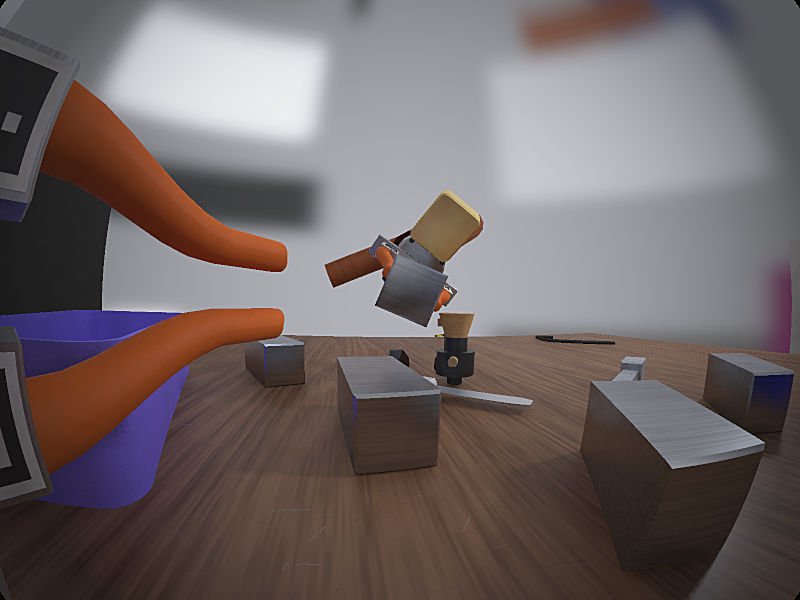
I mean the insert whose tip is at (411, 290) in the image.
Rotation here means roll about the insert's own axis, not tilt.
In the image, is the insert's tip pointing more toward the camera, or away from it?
Toward
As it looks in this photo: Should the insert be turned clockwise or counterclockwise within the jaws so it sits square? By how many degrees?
Clockwise, 12°
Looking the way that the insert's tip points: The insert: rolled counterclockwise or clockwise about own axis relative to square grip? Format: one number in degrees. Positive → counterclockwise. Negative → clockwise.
-12
